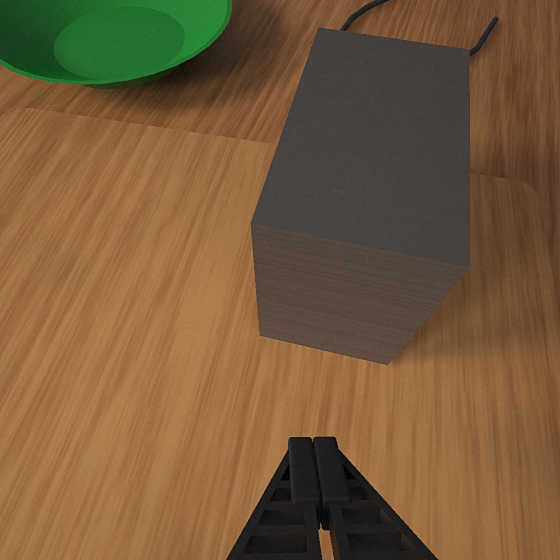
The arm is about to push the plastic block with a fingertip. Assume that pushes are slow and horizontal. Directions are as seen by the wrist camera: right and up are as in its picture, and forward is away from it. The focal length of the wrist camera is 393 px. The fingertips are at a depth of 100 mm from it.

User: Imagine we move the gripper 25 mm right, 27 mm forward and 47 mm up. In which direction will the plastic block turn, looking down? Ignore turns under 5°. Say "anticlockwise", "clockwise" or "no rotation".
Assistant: anticlockwise
